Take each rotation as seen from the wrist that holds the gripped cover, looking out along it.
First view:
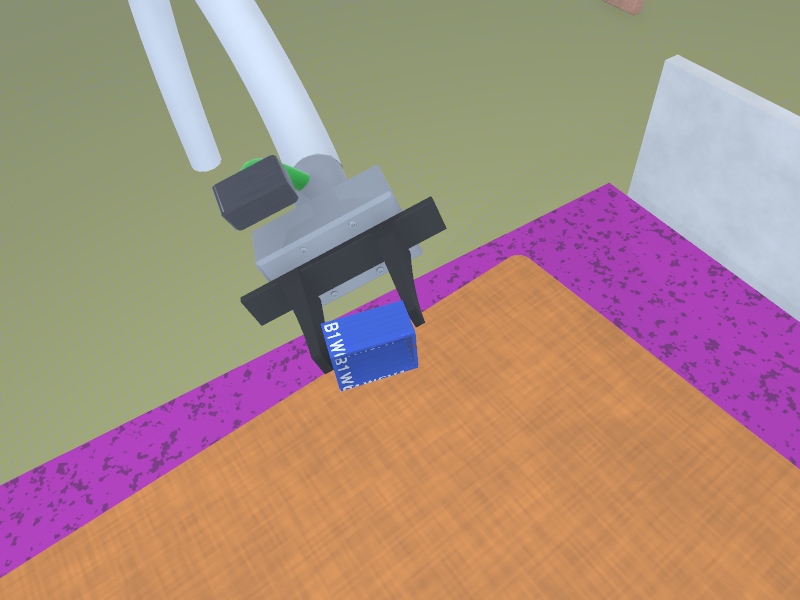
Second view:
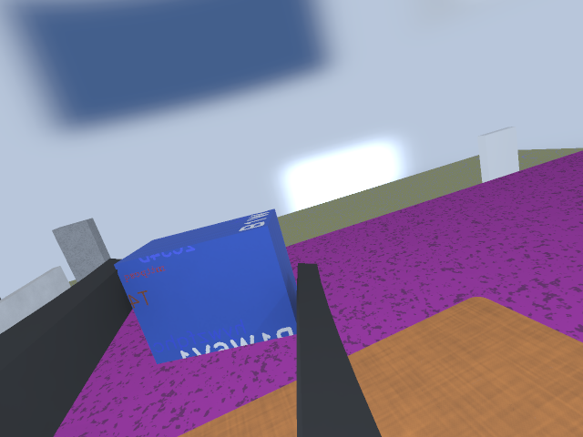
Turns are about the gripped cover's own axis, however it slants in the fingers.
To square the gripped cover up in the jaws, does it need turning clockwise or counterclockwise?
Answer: clockwise

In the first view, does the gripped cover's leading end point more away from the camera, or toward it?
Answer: toward
